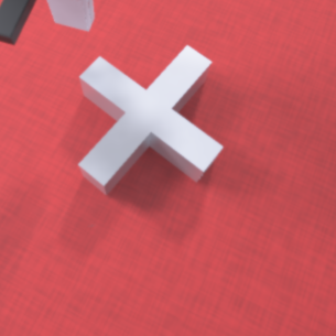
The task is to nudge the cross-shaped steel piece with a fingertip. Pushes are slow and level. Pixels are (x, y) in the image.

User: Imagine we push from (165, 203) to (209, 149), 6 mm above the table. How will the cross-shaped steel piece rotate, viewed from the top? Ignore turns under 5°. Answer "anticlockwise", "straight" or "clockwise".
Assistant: anticlockwise
